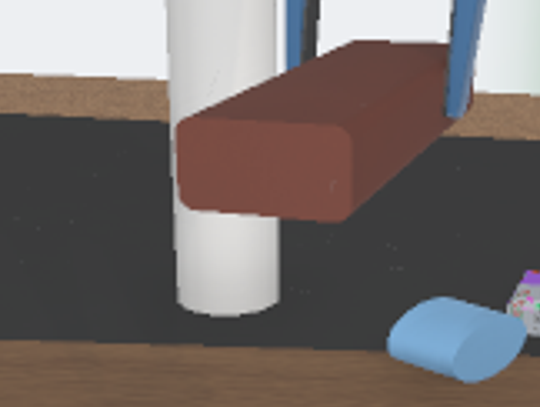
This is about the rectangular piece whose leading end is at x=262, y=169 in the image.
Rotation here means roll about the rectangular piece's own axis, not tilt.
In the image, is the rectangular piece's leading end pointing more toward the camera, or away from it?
Toward
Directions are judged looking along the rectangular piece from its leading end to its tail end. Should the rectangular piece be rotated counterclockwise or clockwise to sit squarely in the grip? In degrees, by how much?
0.0 degrees
